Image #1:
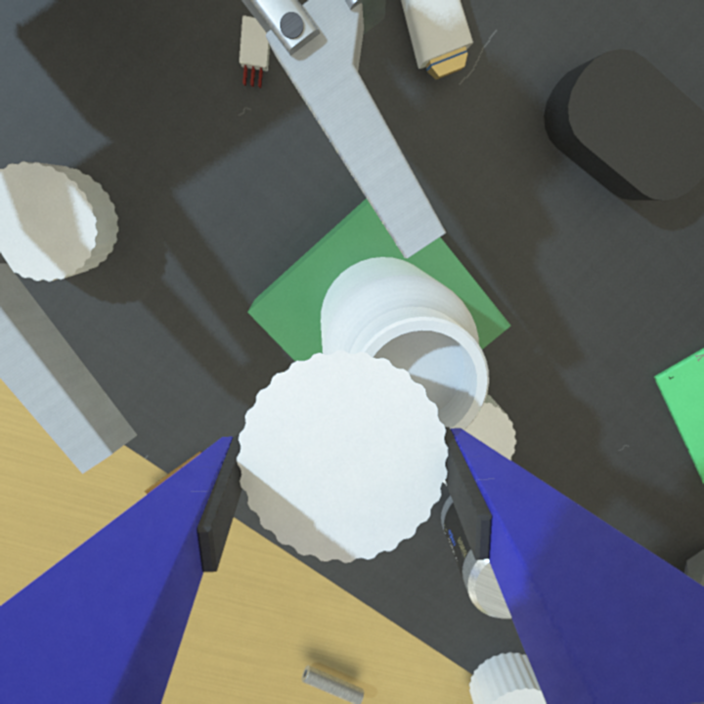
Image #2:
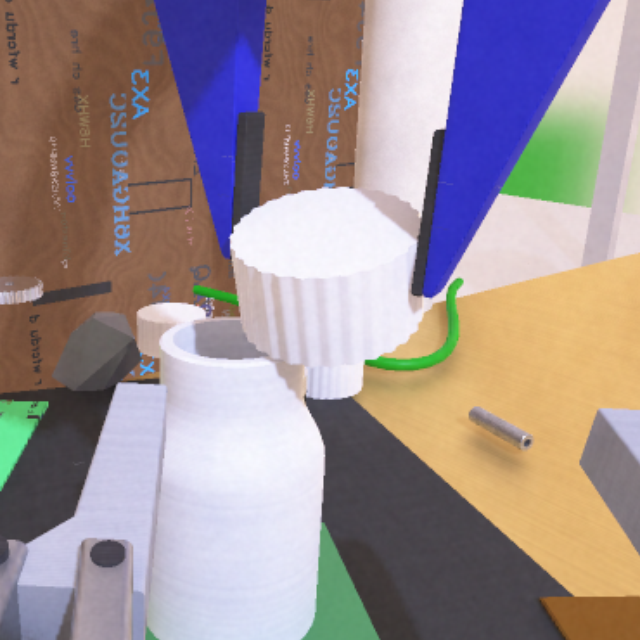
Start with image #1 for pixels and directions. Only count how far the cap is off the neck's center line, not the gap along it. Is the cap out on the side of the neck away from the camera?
Yes
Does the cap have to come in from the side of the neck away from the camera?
Yes
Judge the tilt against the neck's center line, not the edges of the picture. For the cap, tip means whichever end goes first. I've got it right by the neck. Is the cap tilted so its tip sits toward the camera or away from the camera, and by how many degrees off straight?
Tip away from the camera, 17°
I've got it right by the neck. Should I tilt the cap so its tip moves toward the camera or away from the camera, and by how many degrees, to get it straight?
Tip toward the camera, 17°
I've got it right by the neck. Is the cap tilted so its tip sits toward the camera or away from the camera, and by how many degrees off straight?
Tip away from the camera, 17°
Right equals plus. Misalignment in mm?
-19.9 mm
